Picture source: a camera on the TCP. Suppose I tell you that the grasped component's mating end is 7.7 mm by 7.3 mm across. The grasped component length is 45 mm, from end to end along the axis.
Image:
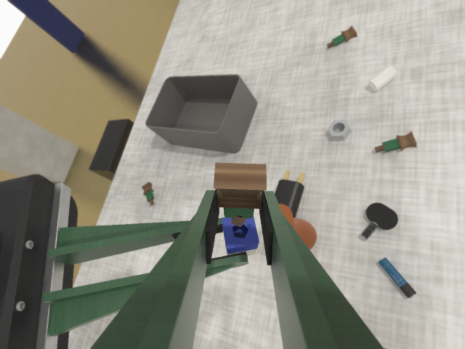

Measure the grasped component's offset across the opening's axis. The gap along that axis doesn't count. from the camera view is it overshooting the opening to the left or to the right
to the left
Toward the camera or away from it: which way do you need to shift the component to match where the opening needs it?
Away
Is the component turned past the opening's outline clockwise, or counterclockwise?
clockwise
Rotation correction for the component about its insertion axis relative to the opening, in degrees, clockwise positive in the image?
-12
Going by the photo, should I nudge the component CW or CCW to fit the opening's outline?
Nudge it 12° CCW.
